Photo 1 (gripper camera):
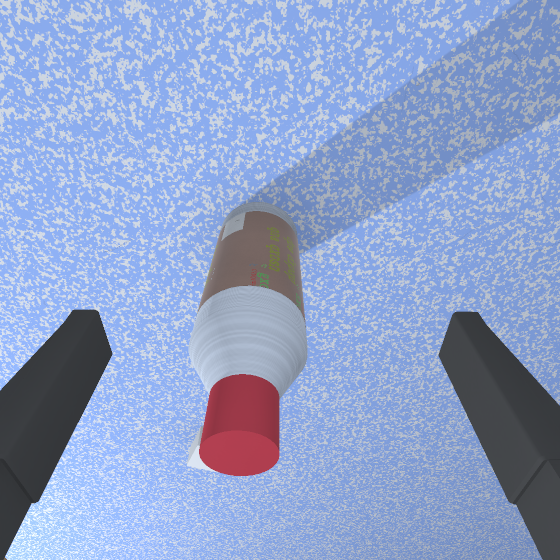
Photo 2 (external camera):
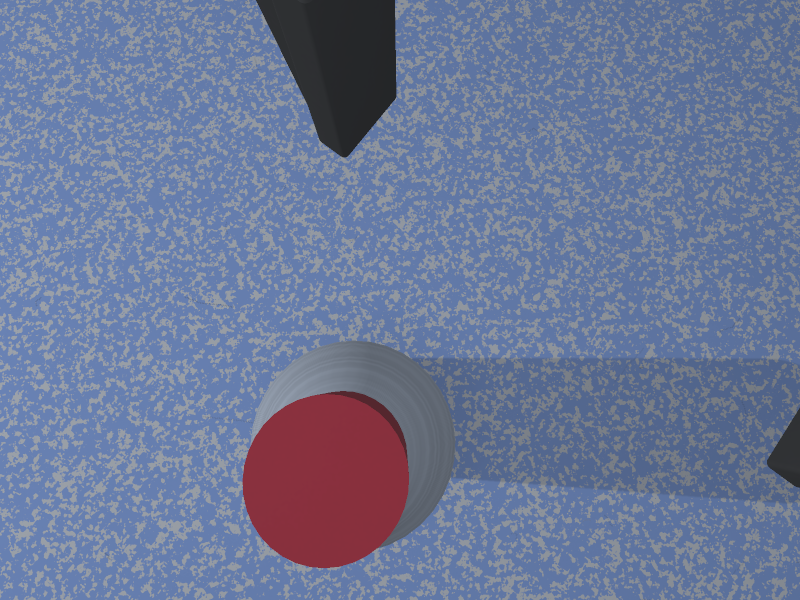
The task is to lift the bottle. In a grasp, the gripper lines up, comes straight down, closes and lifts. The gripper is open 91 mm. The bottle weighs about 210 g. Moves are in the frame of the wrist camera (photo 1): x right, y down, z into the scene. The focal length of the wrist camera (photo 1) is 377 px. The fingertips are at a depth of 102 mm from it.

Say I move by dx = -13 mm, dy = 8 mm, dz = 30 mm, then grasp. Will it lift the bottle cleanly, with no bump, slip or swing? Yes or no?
No

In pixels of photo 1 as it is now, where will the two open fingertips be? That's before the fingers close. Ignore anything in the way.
[108, 343] and [368, 344]
